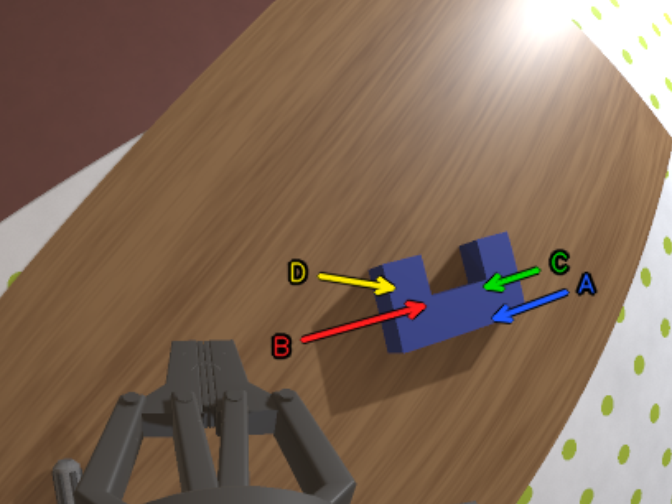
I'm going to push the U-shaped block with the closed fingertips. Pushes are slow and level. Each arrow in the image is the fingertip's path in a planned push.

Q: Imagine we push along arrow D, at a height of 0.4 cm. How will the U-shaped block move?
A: It slides along with almost no turn.
